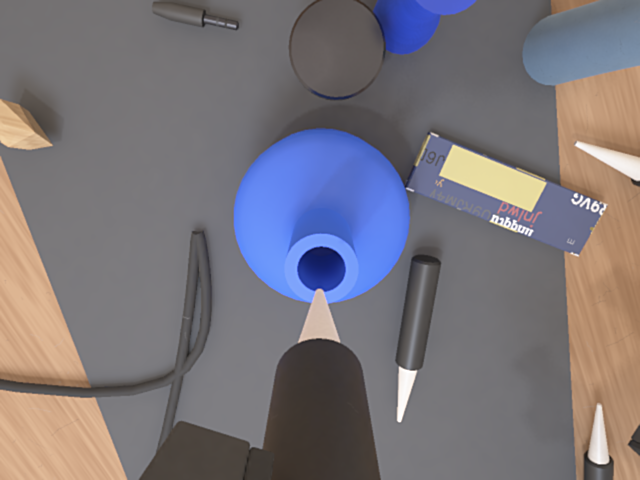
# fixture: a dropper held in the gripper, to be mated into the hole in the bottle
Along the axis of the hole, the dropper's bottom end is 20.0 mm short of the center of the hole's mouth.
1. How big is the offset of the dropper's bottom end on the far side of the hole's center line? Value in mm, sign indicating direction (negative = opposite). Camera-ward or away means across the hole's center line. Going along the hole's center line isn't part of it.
-1.6
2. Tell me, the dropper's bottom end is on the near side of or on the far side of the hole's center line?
near side
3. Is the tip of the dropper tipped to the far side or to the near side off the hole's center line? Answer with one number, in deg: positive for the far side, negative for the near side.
0
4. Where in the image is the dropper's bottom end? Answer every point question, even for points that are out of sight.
(319, 292)
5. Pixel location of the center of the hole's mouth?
(321, 269)
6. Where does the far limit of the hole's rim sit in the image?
(321, 292)
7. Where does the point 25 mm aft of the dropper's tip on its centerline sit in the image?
(319, 349)
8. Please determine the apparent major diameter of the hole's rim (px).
49 px
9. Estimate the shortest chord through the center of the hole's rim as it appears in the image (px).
46 px
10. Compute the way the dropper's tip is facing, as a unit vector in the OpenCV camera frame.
[0.00, -0.27, 0.96]
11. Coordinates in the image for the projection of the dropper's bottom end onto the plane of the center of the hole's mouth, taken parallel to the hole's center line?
(319, 264)
